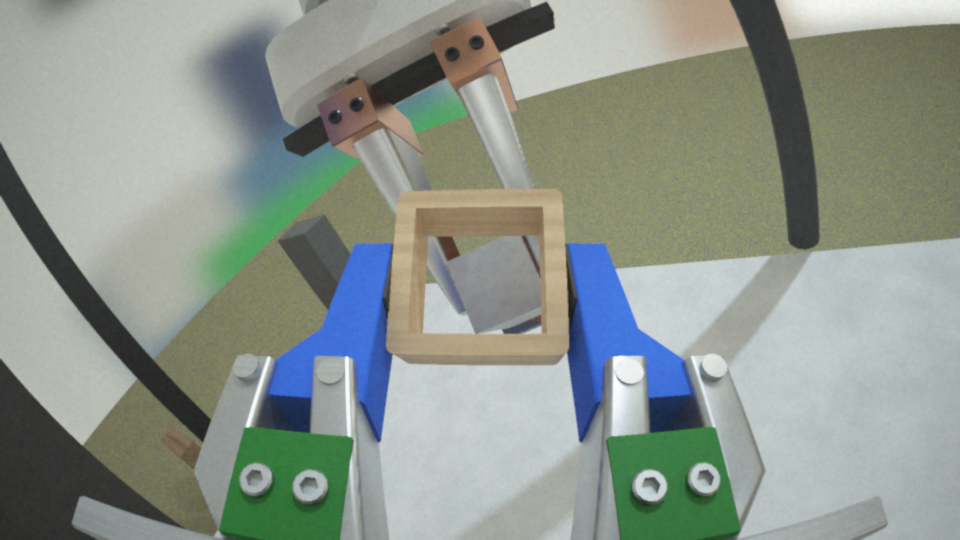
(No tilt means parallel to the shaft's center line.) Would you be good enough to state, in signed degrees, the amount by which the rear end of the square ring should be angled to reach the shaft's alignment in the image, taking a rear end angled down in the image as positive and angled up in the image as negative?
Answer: +13.6°
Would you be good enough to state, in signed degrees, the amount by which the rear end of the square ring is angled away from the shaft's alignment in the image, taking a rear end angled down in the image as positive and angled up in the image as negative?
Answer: -13.6°
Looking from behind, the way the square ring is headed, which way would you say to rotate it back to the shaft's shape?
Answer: Counterclockwise.
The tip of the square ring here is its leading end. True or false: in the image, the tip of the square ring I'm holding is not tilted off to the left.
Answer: False
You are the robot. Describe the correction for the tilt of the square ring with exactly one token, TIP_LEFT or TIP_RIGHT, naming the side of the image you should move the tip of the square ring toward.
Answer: TIP_RIGHT
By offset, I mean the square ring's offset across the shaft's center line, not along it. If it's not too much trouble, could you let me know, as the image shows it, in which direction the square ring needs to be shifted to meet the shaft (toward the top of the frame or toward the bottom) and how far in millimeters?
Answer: Toward the top of the frame, 4 mm
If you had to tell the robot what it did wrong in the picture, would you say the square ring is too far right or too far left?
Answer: I'd say it's too far right.
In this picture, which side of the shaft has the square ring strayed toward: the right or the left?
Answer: It has strayed toward the right.
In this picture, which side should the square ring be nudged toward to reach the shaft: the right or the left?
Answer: It should be nudged toward the left.
